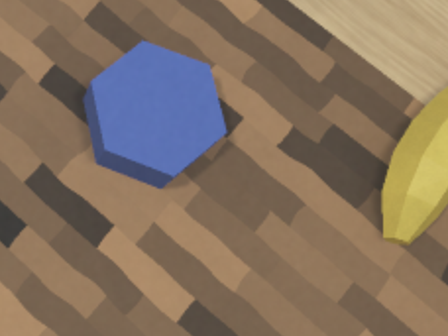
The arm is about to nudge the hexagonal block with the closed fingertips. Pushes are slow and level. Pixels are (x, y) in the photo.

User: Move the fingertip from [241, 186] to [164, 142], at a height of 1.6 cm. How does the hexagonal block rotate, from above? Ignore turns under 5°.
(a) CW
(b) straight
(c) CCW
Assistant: a
